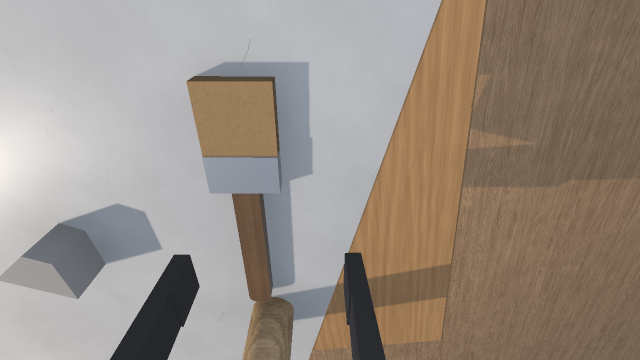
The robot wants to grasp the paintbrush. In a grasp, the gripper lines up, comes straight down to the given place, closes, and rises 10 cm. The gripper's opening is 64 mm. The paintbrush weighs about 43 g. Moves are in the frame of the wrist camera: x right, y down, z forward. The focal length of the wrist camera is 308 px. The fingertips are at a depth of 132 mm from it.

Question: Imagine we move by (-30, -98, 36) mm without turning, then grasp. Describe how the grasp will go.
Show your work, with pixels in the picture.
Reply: Open fingertips: (166, 73) and (283, 71)
Their height above the table: 5 mm
Way in: clear.
The fingers overlap it by 7 mm from their tips.
Width at the pads: 44 mm
Once gripped, the pads press on it head-on.
Weight: about 43 g
Center of mass: (247, 188), 70 mm horizontally from the middle of where it's gripped
The pads can hold that.
Answer: It's held firmly, and lifts cleanly.

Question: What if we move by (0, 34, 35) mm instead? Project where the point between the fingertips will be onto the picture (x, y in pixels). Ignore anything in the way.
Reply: (280, 313)

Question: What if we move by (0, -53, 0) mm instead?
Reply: (269, 146)

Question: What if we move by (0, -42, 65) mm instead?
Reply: (286, 174)

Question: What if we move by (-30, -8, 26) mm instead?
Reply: (220, 240)

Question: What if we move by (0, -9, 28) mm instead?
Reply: (278, 237)

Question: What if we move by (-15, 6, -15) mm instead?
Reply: (222, 297)

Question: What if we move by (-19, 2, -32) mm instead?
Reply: (196, 305)

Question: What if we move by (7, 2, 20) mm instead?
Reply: (290, 261)
